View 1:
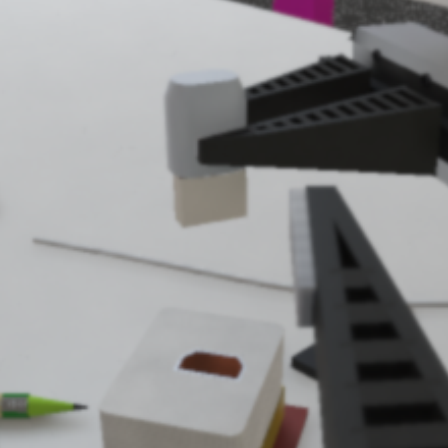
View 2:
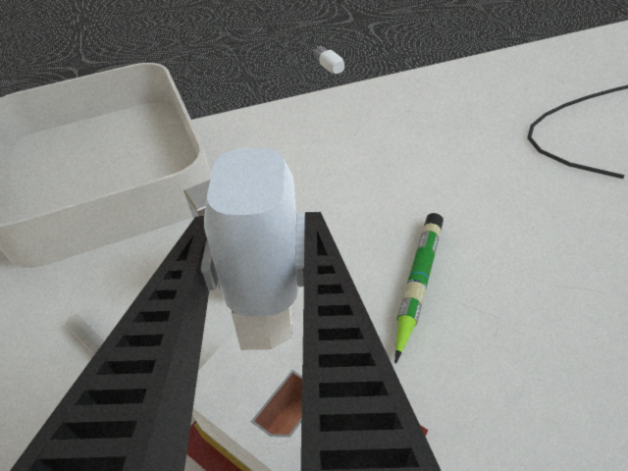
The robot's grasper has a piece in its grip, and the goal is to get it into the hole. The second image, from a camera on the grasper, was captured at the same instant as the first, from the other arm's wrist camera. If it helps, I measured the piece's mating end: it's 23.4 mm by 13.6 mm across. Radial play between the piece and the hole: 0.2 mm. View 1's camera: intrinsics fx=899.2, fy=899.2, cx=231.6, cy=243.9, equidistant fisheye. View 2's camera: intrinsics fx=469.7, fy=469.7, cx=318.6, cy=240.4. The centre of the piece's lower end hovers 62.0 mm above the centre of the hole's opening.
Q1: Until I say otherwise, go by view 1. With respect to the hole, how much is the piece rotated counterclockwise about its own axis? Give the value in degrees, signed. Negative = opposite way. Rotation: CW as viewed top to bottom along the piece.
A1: +37

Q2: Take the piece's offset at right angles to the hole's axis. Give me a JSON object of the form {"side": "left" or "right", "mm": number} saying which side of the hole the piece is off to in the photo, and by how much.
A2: {"side": "left", "mm": 0.9}

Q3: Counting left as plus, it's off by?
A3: 0.9 mm

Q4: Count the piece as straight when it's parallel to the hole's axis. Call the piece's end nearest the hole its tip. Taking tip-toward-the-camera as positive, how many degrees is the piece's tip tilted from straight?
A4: 2 degrees

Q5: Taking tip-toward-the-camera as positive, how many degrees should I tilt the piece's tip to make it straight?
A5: -2 degrees
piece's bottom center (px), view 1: (208, 215)
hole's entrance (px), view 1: (212, 363)
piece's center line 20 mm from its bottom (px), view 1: (206, 160)
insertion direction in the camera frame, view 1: [-0.01, 0.89, 0.46]
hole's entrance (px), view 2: (288, 405)
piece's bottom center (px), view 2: (268, 313)
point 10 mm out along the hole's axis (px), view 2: (285, 394)
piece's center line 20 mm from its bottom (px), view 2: (261, 268)
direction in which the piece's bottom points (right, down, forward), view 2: [0.01, 0.68, 0.73]
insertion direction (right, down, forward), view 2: [0.05, 0.67, 0.74]
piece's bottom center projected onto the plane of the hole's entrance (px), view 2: (289, 403)
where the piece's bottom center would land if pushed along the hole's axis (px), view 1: (209, 363)
